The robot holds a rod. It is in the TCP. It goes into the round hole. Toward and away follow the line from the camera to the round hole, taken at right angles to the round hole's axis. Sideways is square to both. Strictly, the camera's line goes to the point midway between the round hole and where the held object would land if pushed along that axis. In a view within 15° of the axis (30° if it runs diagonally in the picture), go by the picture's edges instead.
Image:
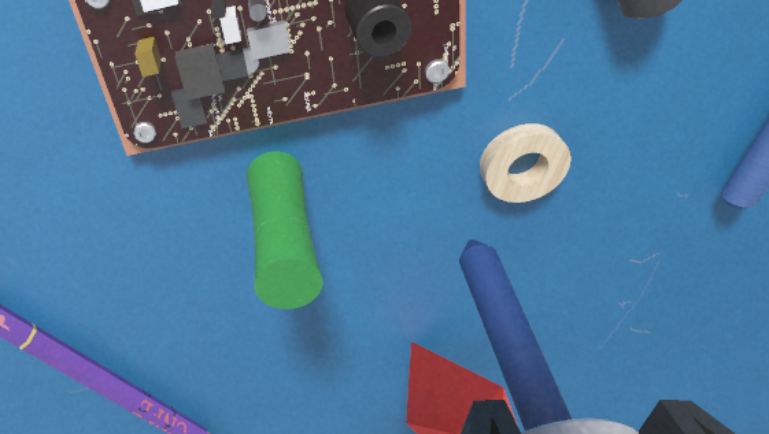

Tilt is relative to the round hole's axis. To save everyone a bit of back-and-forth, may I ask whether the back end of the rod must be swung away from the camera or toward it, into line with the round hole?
Toward

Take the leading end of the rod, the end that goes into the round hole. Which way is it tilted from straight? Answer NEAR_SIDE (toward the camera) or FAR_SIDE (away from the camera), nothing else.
NEAR_SIDE

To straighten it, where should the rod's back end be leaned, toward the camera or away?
It should be leaned toward the camera.

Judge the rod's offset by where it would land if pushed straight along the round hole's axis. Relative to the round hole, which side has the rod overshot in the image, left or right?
Left

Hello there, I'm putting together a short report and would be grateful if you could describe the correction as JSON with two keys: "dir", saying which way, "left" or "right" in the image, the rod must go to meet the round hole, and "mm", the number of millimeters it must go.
{"dir": "right", "mm": 2.6}

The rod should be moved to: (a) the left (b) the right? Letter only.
b
